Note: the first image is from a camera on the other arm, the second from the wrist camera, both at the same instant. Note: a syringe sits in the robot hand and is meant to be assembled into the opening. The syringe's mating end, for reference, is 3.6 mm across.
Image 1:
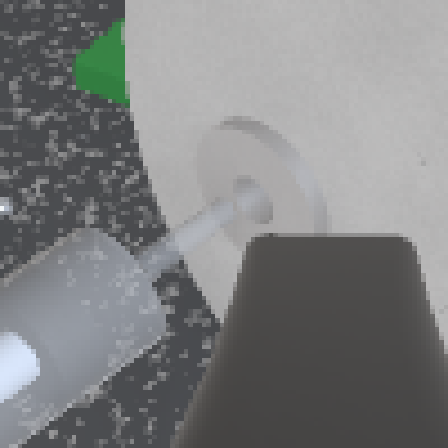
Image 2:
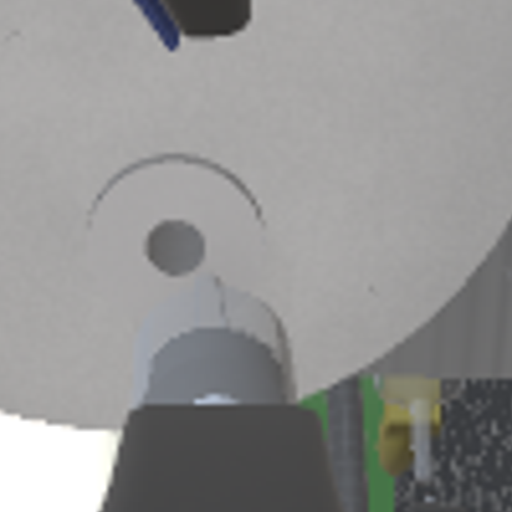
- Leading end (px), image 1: x=227, y=208
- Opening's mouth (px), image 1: x=253, y=200
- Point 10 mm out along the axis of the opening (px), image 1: x=191, y=244
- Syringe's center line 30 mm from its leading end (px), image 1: x=25, y=351
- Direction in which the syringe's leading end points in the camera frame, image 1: [0.65, -0.54, 0.53]
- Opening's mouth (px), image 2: x=175, y=248
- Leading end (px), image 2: x=208, y=285
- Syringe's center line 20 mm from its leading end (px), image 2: x=212, y=371
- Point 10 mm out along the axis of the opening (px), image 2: x=172, y=285
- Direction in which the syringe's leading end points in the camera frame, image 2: [-0.05, -0.50, 0.87]
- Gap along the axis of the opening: 0.000 m
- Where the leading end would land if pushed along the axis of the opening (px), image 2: x=208, y=284
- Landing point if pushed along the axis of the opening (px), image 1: x=228, y=208
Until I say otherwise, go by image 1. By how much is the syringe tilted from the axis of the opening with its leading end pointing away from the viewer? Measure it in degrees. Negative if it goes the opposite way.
-2
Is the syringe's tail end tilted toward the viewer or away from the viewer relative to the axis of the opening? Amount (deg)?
Away, 2°
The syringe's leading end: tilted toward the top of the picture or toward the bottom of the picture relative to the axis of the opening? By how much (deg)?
Up, 1°
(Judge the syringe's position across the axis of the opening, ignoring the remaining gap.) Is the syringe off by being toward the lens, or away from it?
Away from the lens, 5 mm.
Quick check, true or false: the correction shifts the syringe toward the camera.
True
